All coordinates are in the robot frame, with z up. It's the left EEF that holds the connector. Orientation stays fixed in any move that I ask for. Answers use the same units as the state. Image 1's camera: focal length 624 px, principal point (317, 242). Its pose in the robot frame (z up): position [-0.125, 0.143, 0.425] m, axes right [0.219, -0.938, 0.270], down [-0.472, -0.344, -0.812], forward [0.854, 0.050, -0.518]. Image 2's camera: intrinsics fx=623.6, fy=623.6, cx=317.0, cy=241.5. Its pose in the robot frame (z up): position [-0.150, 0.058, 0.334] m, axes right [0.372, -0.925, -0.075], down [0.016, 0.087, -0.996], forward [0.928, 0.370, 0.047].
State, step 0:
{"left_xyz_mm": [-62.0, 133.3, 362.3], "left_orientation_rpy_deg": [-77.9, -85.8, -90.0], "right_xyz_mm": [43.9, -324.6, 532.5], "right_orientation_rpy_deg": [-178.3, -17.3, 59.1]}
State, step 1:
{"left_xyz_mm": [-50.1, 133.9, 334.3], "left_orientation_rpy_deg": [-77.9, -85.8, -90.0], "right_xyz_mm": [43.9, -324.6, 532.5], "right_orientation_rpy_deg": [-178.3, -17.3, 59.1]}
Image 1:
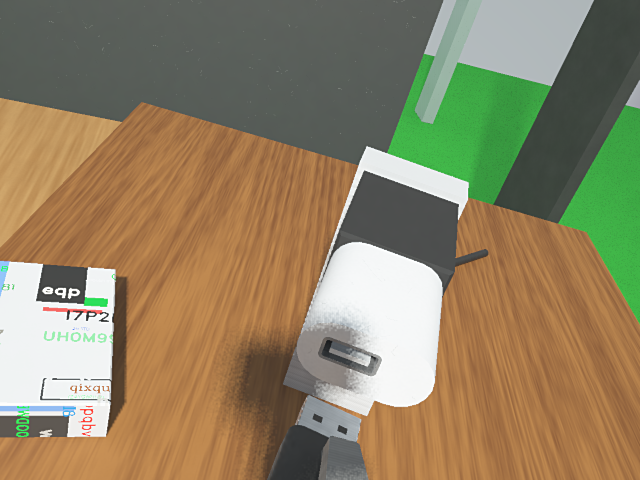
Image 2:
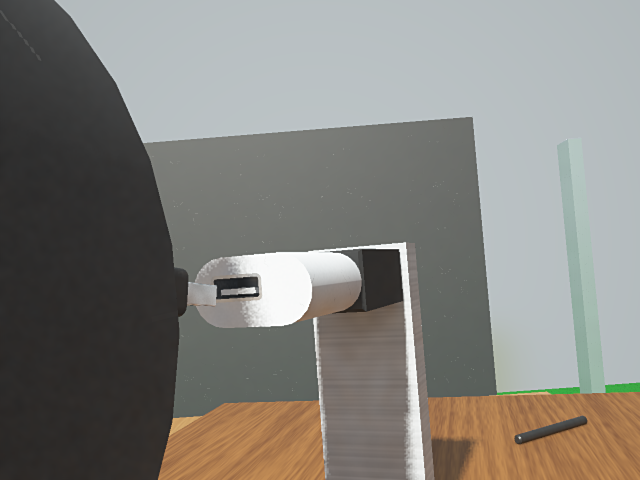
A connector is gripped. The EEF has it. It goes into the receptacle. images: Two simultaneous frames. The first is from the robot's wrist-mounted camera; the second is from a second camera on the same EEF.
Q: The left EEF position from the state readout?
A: [-50.1, 133.9, 334.3]
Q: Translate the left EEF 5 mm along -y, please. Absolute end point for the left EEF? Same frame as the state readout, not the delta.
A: [-50.1, 128.9, 334.3]
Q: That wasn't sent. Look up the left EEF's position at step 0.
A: [-62.0, 133.3, 362.3]
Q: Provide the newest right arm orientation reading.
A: [-178.3, -17.3, 59.1]
